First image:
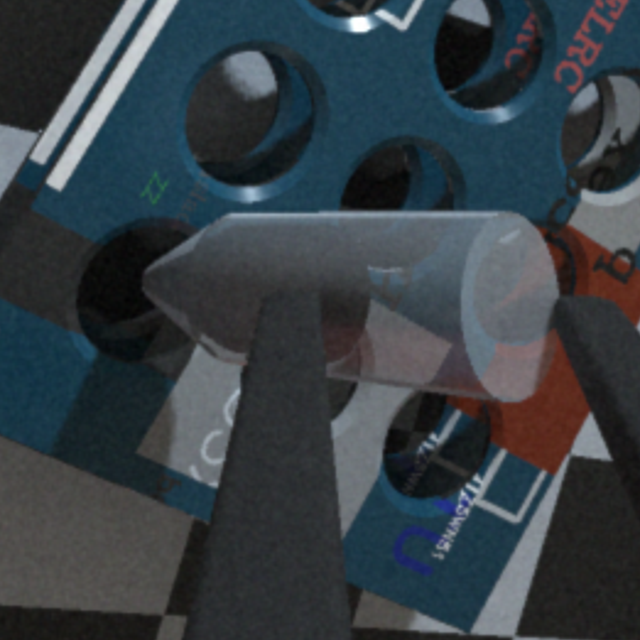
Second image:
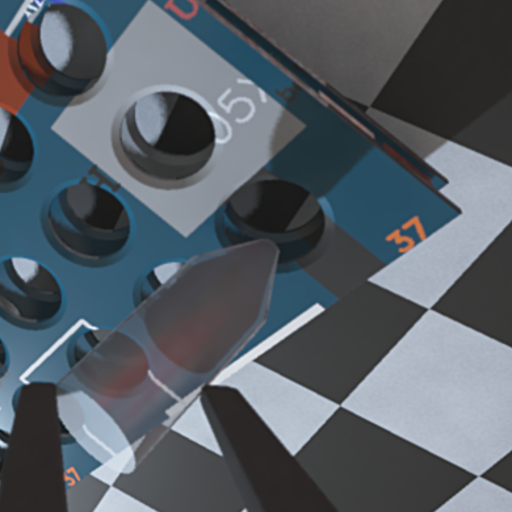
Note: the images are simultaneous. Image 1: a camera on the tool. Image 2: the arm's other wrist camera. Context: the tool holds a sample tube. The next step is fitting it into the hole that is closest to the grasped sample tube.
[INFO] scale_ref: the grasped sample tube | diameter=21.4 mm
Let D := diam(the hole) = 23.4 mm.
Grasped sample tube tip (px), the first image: (154, 281)
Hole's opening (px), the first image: (149, 298)
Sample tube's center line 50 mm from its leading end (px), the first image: (407, 298)
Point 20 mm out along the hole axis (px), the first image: (185, 348)
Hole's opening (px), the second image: (272, 225)
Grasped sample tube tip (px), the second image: (268, 247)
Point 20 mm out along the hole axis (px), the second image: (268, 267)
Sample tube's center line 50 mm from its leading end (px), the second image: (139, 378)
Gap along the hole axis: 3.8 mm
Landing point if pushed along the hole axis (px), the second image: (269, 240)
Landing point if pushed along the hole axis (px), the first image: (148, 273)
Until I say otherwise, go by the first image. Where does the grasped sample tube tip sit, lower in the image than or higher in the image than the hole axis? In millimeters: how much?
Higher, 4.2 mm
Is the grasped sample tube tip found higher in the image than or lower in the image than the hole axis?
Higher
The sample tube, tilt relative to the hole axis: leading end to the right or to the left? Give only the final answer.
Left
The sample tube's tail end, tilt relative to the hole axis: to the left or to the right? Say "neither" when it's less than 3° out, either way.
Right
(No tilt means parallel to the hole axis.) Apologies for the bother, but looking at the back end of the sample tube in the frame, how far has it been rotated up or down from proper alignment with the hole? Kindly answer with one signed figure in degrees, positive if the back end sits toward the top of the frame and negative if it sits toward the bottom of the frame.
+13°
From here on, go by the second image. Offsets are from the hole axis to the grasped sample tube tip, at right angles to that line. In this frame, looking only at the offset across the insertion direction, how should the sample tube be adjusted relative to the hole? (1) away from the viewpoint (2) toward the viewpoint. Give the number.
2
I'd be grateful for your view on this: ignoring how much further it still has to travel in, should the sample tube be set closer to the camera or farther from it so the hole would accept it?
closer
